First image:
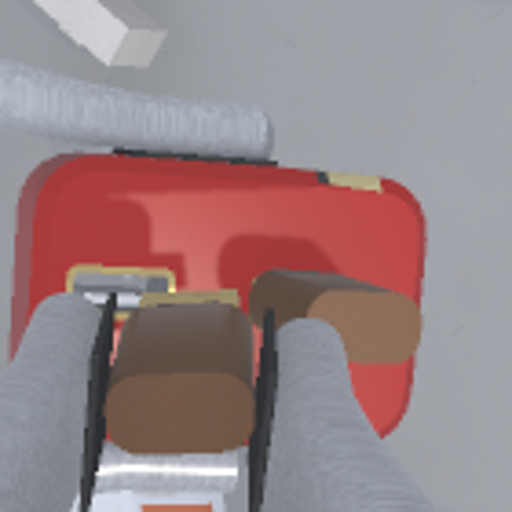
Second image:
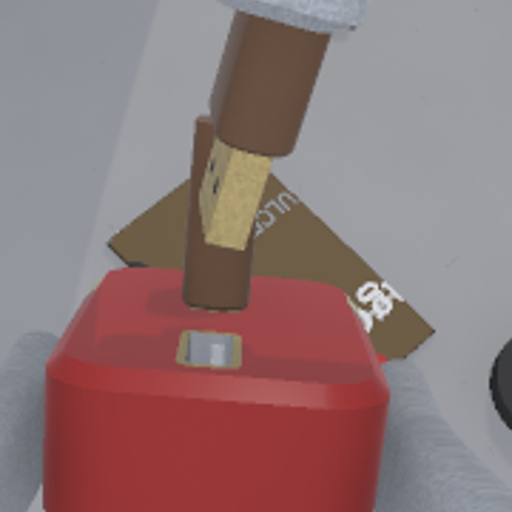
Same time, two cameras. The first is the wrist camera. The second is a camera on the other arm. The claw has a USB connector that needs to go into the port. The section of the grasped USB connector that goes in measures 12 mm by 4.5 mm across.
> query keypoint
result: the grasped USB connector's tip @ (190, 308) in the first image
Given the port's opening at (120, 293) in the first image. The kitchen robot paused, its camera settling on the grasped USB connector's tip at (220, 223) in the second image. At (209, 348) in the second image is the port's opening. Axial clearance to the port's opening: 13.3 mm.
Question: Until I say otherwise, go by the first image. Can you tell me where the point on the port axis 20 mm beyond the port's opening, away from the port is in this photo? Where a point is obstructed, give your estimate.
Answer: (155, 313)

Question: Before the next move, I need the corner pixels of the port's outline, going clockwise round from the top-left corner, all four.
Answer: (74, 272), (168, 276), (165, 314), (72, 311)

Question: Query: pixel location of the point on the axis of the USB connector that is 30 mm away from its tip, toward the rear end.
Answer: (181, 394)

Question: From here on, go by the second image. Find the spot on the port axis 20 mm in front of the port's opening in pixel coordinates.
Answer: (224, 172)

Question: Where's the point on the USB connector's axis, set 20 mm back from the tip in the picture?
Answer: (269, 63)

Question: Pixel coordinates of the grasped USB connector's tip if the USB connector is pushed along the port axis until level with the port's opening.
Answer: (211, 334)

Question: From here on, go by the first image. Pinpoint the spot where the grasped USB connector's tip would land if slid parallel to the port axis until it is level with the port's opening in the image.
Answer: (165, 295)

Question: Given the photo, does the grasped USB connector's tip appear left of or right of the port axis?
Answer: Right

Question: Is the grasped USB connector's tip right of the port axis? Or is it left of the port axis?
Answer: Right

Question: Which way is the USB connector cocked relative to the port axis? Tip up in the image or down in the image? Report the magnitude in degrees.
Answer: Up, 10 deg

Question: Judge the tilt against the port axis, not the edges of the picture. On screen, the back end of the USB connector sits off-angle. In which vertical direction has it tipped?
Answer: Down

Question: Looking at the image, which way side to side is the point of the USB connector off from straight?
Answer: Right

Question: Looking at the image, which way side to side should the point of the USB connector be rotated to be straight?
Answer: Left

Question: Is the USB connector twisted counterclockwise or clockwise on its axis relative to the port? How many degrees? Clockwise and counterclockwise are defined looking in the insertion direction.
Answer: Counterclockwise, 9 deg

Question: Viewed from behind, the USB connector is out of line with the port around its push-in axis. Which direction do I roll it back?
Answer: Clockwise

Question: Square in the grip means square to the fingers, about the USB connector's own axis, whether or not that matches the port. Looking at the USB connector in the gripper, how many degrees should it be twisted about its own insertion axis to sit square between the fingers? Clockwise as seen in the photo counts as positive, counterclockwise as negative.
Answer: 9°

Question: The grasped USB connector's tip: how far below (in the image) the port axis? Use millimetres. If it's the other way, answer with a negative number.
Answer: 0
